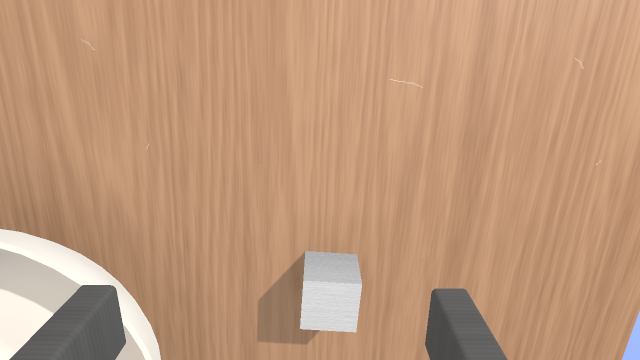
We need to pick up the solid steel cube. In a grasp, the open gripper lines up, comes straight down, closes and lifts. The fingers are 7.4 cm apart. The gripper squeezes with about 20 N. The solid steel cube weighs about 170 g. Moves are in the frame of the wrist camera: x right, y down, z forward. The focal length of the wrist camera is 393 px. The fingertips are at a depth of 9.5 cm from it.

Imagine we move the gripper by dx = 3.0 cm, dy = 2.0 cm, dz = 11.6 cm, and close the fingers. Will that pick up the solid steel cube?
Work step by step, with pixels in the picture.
Open fingertips: (287, 278) and (425, 279)
Their height above the table: 0.7 cm
Way in: clear.
The fingers overlap it by 2.1 cm from their tips.
Width at the pads: 2.7 cm
Once gripped, the pads press on it head-on.
Weight: about 170 g
Center of mass: (329, 290), 0.2 cm horizontally from the middle of where it's gripped
The pads can hold that.
Answer: Yes
